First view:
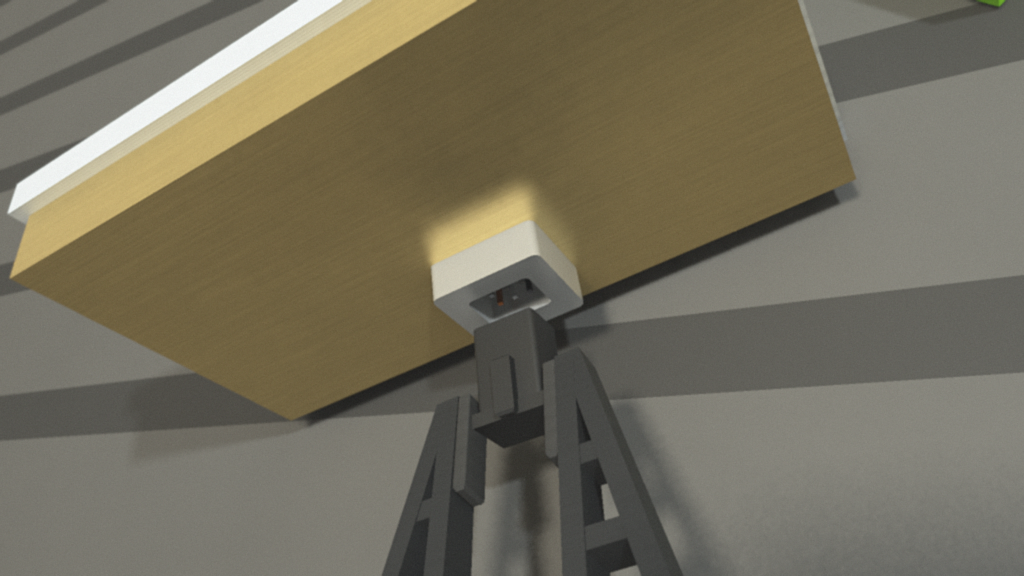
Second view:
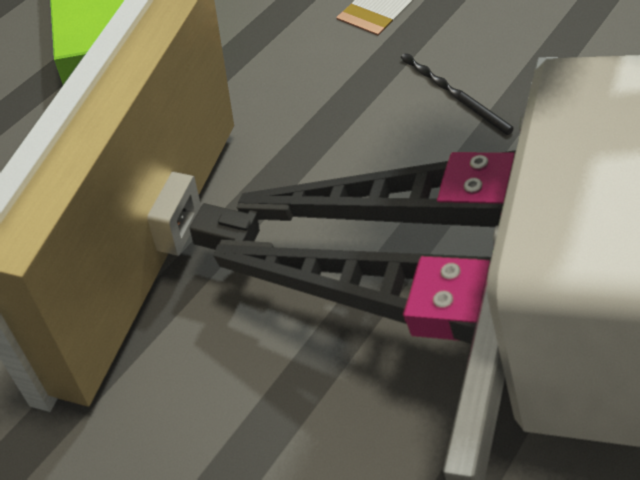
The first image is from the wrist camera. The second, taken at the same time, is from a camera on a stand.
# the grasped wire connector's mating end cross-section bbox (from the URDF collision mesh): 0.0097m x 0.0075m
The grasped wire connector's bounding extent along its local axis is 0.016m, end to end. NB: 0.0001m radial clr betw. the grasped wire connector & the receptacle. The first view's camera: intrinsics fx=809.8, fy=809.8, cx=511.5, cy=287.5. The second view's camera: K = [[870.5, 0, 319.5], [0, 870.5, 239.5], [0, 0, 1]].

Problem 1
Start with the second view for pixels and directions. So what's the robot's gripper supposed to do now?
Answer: Move the grasped wire connector 1.3 mm up in the image and 0.7 mm closer to the camera. Then guide it straight in.
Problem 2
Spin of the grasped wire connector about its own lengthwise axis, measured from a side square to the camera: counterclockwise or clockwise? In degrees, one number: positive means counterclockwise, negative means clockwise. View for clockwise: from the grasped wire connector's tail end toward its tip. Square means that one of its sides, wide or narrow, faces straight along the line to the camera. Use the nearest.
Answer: -35.5
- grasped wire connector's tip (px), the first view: [513, 328]
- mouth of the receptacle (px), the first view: [509, 302]
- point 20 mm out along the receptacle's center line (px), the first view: [528, 426]
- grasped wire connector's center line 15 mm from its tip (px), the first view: [524, 423]
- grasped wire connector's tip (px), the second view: [198, 223]
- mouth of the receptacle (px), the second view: [186, 216]
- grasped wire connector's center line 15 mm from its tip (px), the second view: [248, 236]
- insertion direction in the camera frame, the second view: [-0.96, -0.20, 0.21]
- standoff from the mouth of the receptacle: 3.6 mm
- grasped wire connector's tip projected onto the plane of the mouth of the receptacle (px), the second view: [186, 220]
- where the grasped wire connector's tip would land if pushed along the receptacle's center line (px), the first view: [510, 308]
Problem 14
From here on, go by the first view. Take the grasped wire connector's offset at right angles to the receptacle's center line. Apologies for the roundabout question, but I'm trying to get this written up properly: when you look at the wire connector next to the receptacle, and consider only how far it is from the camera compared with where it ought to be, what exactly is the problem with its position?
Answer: It's too far from the camera
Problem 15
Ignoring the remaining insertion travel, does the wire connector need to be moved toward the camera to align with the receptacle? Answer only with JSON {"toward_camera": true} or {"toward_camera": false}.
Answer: {"toward_camera": true}
